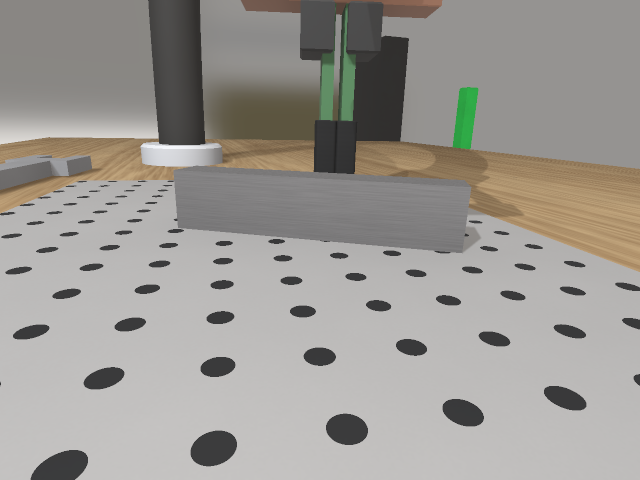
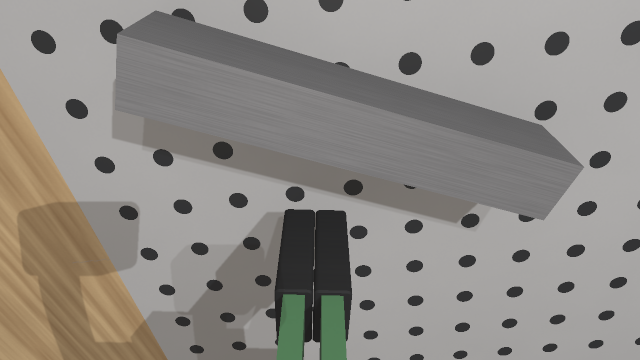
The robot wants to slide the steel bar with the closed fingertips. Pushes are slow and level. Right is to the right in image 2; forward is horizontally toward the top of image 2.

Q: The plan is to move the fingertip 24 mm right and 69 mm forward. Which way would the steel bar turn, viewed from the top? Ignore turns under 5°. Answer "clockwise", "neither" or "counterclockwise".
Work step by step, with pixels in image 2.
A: The push goes from (314, 234) to (404, 34).
In image 2, it goes mostly up.
The center of mass is at (355, 118).
The push's line passes right of the center of mass.
Pushing up, right of the center of mass, turns it counterclockwise.
Answer: counterclockwise
